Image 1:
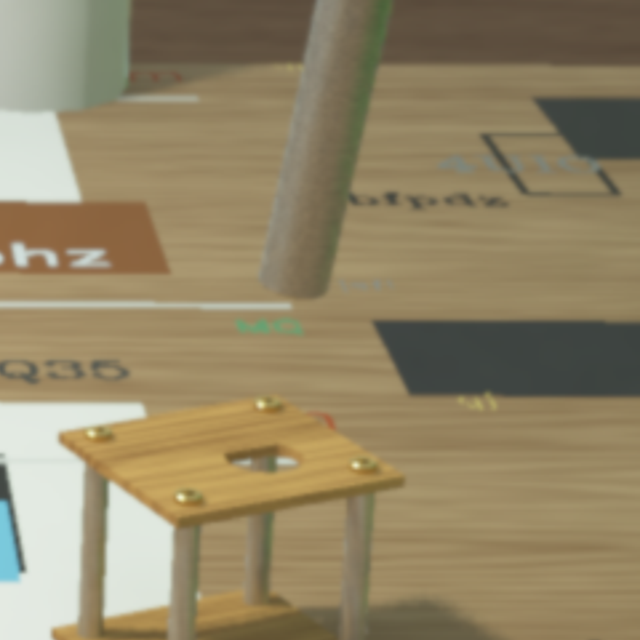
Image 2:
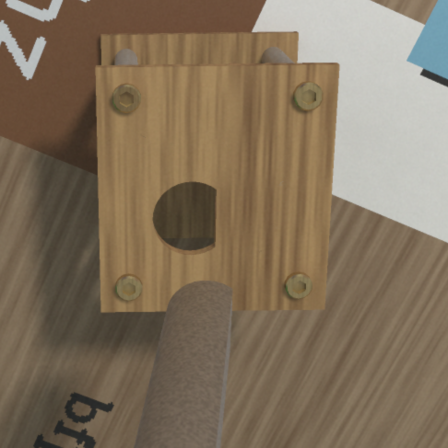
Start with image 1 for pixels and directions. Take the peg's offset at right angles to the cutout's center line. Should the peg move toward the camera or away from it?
toward
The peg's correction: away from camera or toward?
Toward the camera.
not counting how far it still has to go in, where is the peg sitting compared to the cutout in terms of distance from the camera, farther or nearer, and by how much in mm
farther, 2.6 mm
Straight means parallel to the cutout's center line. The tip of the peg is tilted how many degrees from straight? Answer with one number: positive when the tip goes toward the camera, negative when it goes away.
-6°
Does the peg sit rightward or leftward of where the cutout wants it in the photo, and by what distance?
Rightward, 3.5 mm
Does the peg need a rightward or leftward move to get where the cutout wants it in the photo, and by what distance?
Leftward, 3.5 mm
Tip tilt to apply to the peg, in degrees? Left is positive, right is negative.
-8°
